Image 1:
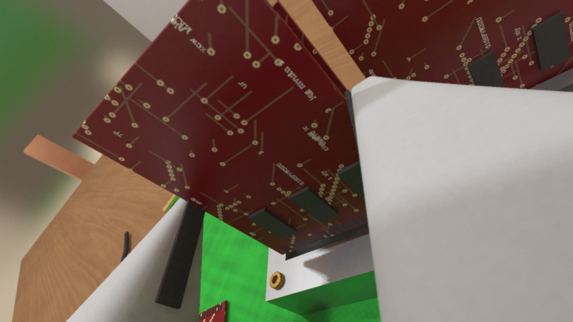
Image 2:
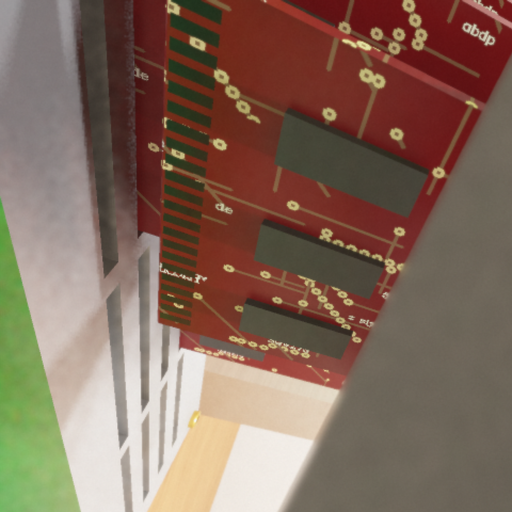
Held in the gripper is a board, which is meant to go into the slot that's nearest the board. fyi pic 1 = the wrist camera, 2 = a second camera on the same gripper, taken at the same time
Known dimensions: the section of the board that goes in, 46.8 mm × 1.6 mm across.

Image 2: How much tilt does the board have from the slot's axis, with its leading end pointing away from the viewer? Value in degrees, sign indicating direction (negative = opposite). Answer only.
0
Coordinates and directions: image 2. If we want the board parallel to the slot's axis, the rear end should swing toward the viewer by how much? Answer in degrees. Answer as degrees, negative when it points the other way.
0
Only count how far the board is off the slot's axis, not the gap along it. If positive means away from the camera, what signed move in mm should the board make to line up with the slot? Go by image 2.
-0.6 mm
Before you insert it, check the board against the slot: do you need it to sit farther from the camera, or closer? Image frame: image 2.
Closer
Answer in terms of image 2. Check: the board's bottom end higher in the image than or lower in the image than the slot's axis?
Lower
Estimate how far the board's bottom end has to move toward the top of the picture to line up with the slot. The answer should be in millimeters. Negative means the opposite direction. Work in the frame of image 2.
+4.9
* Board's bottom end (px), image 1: [343, 229]
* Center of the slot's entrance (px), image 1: [343, 234]
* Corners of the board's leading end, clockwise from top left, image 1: [283, 250], [420, 197], [422, 202], [283, 254]
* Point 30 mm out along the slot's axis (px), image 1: [282, 189]
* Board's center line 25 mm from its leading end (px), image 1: [289, 187]
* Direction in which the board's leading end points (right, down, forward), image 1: [0.64, 0.54, 0.54]
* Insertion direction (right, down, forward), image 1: [0.64, 0.54, 0.54]
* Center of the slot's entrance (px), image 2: [99, 111]
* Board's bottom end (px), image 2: [163, 187]
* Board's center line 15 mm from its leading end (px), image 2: [311, 240]
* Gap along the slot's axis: 7.0 mm
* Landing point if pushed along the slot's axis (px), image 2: [85, 158]
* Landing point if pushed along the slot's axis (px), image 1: [355, 239]
